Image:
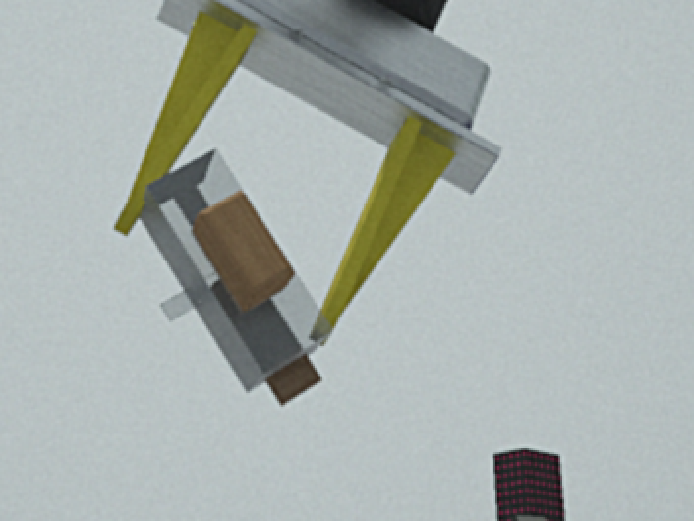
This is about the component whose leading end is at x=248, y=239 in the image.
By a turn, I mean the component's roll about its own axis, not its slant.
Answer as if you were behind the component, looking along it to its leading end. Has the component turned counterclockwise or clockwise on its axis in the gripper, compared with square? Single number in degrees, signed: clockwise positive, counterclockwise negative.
-30
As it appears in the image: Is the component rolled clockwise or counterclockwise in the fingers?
clockwise
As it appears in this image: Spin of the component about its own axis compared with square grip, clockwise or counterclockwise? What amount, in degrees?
30° clockwise
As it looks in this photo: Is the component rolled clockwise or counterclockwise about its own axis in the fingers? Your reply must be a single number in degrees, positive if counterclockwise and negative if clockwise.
-30
